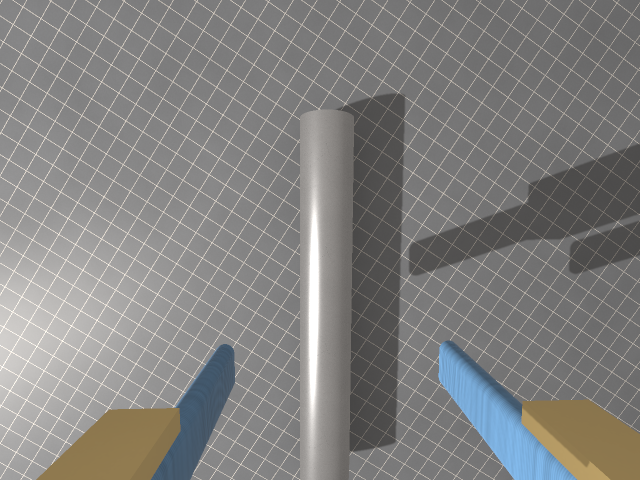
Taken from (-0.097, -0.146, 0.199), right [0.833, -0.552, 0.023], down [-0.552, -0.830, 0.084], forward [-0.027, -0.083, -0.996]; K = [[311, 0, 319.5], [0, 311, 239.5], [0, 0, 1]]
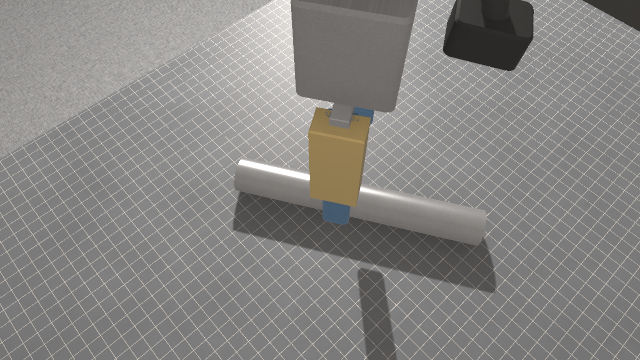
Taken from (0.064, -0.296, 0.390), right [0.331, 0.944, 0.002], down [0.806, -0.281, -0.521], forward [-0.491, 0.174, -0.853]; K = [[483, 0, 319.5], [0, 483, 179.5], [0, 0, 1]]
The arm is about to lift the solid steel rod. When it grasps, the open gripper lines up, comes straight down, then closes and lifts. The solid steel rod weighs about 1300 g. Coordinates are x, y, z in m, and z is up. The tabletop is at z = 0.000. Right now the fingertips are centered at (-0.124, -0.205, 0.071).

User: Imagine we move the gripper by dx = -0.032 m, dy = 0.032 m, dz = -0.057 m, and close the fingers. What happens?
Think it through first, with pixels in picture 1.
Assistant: Open fingertips: (184, 305) and (328, 303)
Their height above the table: 0.014 m
Way in: a finger hits the solid steel rod at (331, 301).
Answer: A finger hits the solid steel rod on the way in.

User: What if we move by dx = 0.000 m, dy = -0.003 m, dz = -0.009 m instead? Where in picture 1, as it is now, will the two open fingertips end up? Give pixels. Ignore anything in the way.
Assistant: (243, 360) and (433, 357)

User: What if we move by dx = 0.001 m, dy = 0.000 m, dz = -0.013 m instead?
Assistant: (243, 351) and (428, 348)

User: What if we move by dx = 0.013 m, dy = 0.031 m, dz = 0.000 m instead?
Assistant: (218, 288) and (426, 286)

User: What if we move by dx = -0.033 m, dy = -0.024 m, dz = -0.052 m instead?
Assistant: (234, 384) and (378, 382)

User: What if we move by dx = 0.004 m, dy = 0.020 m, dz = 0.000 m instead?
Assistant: (214, 322) and (420, 319)

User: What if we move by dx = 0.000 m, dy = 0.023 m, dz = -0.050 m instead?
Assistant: (234, 292) and (383, 290)
